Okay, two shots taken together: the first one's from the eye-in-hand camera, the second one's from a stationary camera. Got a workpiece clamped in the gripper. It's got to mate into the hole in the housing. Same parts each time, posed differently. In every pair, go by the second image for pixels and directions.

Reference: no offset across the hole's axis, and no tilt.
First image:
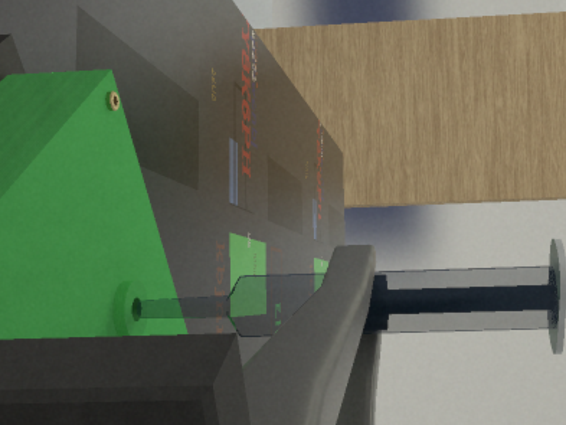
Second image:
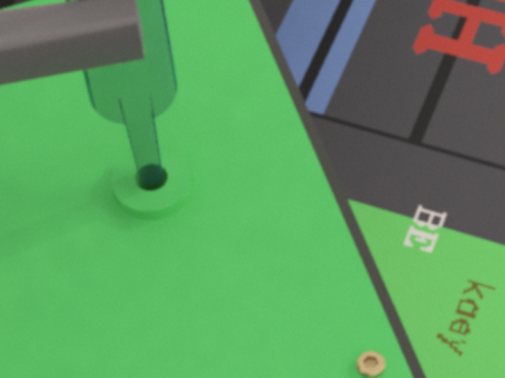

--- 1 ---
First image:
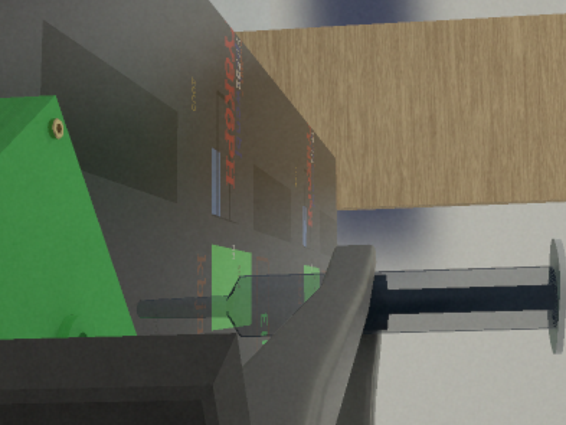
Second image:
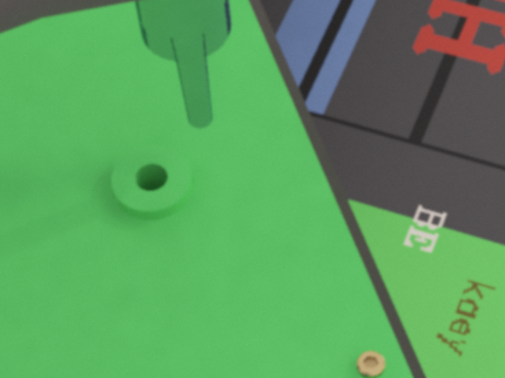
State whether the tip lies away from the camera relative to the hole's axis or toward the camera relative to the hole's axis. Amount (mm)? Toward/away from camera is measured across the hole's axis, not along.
away, 2.8 mm
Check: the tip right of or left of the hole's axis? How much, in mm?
right, 9.9 mm
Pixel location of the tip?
(200, 118)
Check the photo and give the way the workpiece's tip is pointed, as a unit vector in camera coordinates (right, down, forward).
[0.06, 0.58, 0.82]

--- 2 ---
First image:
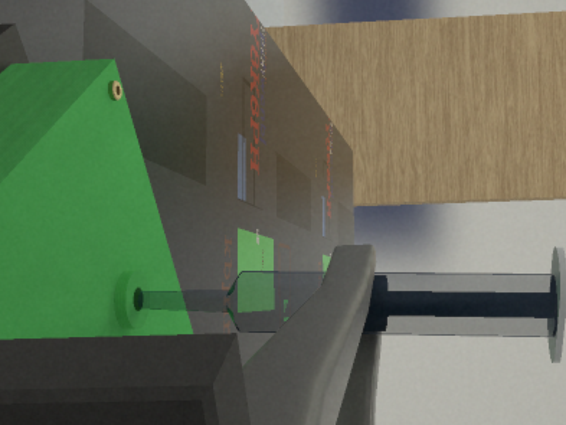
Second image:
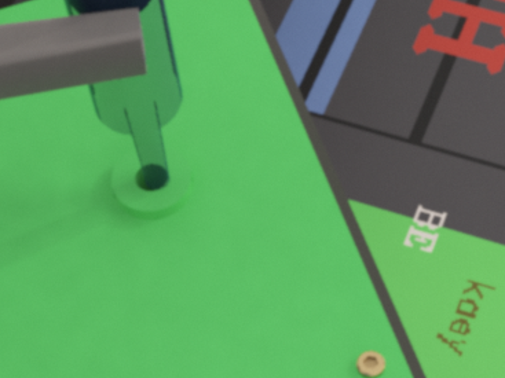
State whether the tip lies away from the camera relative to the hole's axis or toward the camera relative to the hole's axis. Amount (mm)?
toward, 0.9 mm
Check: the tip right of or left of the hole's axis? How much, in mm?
right, 1.0 mm
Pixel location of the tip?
(157, 179)
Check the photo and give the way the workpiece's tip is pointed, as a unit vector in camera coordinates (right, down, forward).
[0.07, 0.55, 0.83]
